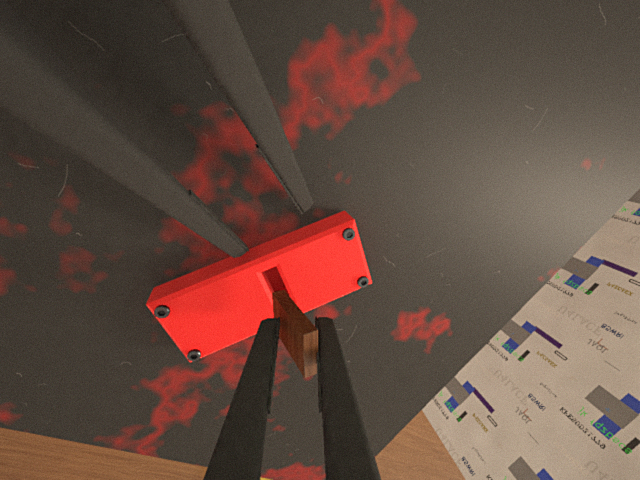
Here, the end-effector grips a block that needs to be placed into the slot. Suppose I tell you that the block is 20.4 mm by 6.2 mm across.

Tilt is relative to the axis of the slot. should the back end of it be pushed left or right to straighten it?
left
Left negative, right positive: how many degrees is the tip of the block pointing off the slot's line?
-13°
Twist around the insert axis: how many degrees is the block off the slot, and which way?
19°, clockwise
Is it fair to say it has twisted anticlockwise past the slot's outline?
No
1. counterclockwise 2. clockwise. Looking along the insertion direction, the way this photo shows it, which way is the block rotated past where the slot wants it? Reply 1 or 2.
2
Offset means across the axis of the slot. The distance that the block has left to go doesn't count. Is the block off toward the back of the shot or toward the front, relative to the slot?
Toward the back
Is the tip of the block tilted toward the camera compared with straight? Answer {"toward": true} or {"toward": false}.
{"toward": false}
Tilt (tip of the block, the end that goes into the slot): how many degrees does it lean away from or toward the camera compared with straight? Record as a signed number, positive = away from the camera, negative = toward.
2°
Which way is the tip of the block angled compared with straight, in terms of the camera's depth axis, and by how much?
Away from the camera, 2°
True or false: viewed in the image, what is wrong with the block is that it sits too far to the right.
False
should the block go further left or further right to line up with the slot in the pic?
further right
